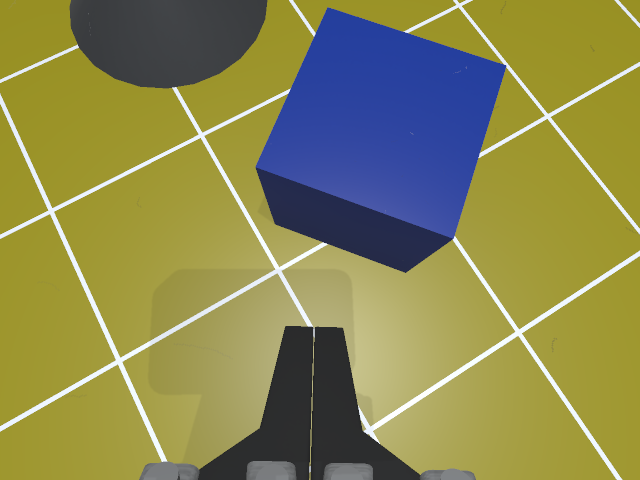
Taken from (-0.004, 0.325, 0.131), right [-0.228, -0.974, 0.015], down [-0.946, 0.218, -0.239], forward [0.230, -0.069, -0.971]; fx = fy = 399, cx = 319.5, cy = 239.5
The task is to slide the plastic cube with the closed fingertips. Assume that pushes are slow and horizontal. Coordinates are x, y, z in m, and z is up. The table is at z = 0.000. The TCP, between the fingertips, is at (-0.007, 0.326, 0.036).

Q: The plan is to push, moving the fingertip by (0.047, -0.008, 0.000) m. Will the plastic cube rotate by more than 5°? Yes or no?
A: Yes

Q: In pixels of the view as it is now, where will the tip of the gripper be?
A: (304, 162)

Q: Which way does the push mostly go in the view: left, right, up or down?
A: up

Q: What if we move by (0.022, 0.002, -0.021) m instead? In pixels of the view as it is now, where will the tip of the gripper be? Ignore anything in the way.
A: (291, 277)

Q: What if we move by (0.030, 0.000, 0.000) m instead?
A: (286, 233)

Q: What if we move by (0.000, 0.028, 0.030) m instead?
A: (131, 405)
